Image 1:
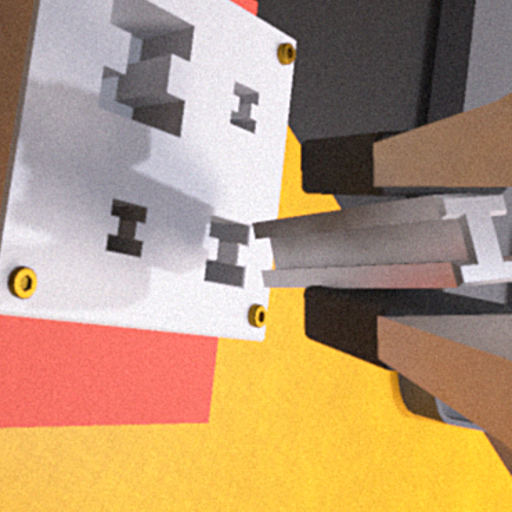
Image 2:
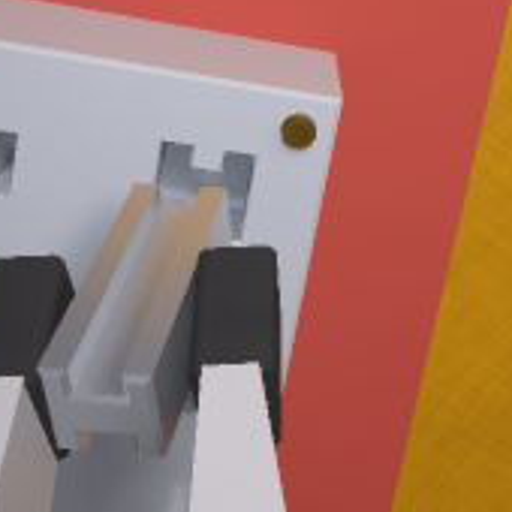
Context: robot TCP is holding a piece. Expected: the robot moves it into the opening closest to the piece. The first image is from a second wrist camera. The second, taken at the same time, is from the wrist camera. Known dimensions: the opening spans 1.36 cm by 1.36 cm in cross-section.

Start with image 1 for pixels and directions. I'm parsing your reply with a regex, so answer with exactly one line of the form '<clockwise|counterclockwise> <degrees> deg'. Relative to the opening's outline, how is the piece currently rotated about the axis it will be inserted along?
counterclockwise 12 deg

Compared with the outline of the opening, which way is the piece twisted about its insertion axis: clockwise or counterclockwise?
It's twisted counterclockwise.

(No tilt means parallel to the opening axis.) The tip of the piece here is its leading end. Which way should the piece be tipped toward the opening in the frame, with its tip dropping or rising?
rising

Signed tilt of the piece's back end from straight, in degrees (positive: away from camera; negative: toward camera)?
-17°

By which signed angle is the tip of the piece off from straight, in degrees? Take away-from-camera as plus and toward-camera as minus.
+17°

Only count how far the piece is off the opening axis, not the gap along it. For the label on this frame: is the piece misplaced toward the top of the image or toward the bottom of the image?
Top

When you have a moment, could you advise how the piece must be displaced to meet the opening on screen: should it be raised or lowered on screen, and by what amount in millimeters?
Lowered, 1 mm

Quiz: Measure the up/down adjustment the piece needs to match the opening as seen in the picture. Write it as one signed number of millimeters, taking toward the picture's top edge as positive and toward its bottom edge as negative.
-1 mm
